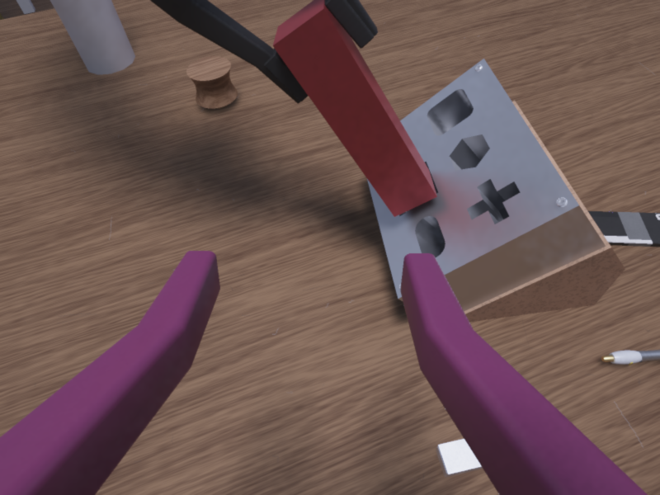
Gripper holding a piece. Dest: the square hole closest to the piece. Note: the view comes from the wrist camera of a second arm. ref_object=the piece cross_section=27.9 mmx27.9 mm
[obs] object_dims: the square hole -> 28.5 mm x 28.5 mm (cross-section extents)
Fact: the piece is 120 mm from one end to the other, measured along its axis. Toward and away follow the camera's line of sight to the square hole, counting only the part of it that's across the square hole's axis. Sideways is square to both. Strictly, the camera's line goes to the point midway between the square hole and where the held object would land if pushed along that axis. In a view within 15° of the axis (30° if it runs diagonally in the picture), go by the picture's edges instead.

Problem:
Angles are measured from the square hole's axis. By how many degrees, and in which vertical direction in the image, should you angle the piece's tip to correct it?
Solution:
12° up
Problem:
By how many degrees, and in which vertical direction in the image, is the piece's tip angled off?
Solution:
12° down
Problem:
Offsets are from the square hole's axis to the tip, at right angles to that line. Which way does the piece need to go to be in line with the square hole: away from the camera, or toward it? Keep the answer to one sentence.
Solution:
It needs to go away from the camera.
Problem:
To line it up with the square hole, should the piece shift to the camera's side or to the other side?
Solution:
the other side
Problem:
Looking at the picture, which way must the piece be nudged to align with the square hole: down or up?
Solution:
Up
